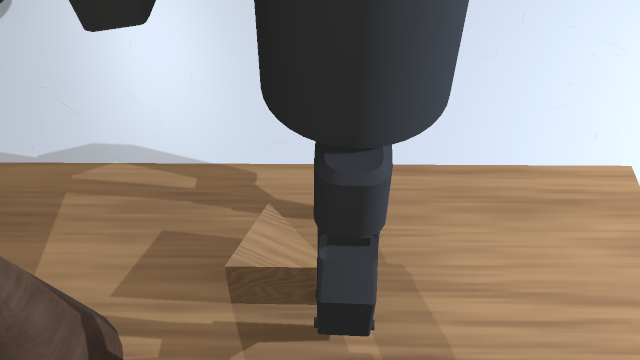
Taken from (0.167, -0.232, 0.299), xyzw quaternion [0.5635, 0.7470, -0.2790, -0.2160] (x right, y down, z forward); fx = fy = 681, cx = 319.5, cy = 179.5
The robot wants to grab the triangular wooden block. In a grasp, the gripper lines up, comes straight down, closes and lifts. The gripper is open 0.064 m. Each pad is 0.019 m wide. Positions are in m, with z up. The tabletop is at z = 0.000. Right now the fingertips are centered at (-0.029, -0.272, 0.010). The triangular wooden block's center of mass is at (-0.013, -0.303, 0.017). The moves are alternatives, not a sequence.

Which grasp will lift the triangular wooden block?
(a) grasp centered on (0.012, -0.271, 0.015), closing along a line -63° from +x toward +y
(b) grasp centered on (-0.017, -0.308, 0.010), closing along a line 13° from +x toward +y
(b)

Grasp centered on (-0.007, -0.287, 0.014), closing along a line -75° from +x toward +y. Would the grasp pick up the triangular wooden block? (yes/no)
no

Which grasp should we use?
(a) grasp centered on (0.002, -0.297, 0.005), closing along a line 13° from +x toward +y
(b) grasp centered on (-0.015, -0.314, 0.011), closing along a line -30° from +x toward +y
(b)

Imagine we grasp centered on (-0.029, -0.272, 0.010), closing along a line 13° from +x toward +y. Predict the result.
It's held firmly, and lifts cleanly.

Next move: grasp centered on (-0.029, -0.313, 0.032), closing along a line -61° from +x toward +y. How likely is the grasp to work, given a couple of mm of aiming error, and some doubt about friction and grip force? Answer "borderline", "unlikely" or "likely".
borderline

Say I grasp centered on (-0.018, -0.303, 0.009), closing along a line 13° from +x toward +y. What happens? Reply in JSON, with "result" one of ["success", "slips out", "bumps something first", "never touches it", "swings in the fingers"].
{"result": "success"}

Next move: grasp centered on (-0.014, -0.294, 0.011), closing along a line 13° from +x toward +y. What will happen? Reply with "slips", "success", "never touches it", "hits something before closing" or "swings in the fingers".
success
